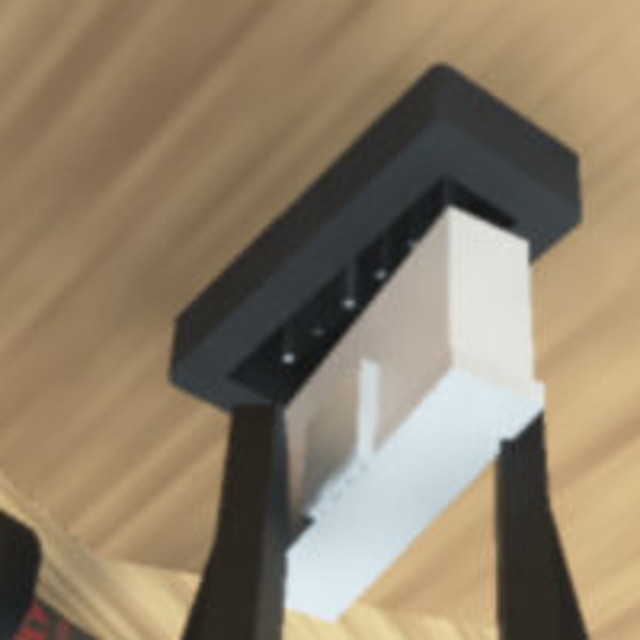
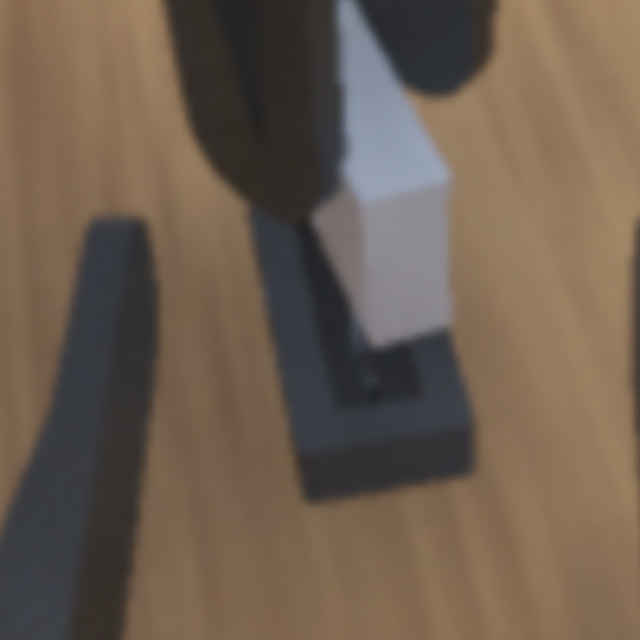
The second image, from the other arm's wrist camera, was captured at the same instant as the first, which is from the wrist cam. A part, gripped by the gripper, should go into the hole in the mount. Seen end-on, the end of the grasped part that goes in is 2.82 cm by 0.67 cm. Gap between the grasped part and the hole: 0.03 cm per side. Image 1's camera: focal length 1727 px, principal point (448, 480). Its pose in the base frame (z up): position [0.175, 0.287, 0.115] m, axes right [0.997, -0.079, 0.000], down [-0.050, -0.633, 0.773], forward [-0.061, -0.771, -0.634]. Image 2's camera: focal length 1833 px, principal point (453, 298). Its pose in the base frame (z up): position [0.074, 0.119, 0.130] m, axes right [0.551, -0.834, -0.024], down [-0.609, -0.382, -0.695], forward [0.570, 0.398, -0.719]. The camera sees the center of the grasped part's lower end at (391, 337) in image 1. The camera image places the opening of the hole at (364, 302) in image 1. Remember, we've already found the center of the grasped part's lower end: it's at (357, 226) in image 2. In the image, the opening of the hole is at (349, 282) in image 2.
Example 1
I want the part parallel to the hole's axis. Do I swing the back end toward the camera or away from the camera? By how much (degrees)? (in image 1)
0°
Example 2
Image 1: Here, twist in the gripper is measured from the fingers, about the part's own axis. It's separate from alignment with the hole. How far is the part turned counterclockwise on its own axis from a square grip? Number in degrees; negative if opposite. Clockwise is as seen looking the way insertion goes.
-31
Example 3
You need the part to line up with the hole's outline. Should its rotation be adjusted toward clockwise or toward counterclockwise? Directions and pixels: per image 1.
It should be adjusted toward clockwise.
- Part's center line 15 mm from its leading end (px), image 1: (387, 486)
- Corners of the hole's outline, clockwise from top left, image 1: (224, 376), (445, 173), (519, 221), (295, 414)
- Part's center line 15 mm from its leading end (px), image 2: (345, 92)
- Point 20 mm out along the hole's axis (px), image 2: (333, 106)
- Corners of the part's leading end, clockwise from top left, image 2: (272, 137), (342, 118), (450, 326), (373, 349)
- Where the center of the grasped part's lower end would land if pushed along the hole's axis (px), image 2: (360, 264)
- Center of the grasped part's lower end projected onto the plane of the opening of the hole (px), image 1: (393, 296)
